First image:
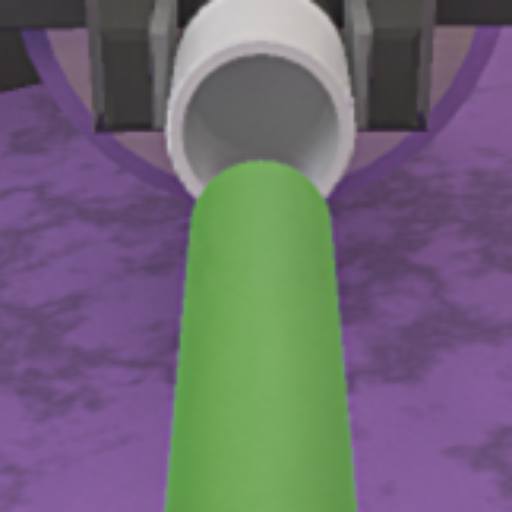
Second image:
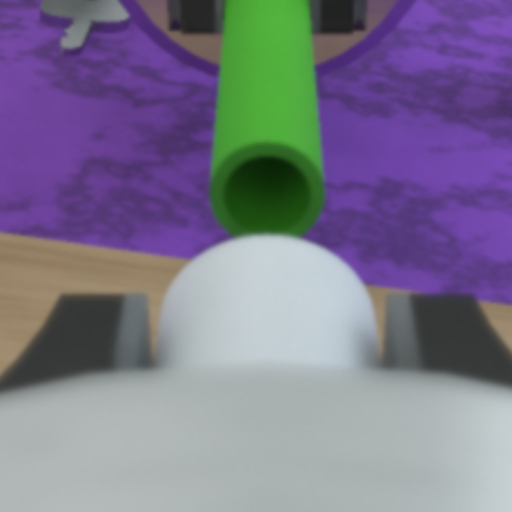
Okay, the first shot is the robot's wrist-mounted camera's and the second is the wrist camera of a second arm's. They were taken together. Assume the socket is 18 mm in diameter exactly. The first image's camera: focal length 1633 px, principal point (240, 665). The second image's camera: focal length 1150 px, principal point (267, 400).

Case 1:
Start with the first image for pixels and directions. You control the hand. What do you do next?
It's lined up and straight, so guide it straight in.
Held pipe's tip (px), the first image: (260, 229)
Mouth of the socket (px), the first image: (260, 134)
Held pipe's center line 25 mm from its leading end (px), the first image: (260, 337)
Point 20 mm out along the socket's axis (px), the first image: (260, 198)
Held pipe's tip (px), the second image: (267, 195)
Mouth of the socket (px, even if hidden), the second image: (267, 328)
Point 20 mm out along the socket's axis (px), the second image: (267, 231)
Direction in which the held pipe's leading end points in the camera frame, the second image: [0.00, 0.60, -0.80]
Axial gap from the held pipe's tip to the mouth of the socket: 28.7 mm
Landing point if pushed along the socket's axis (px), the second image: (267, 328)
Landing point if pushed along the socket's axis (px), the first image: (260, 134)
